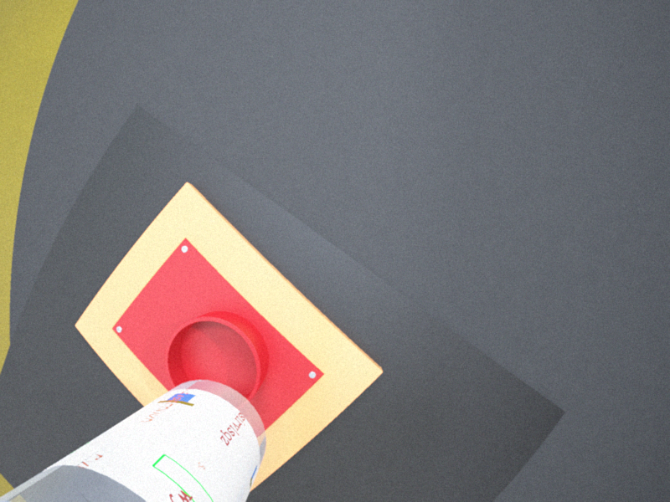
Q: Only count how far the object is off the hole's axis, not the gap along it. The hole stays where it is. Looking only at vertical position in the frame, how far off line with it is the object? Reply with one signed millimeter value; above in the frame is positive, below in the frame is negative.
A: -18.5 mm
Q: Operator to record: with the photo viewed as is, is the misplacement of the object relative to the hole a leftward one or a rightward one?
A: Rightward
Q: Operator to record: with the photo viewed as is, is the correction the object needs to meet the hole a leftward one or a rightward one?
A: Leftward
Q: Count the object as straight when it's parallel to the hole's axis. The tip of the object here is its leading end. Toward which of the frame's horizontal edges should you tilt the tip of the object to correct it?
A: Toward the top edge
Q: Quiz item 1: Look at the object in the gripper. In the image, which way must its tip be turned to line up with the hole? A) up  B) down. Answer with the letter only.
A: A
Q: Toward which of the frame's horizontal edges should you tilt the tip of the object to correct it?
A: Toward the top edge
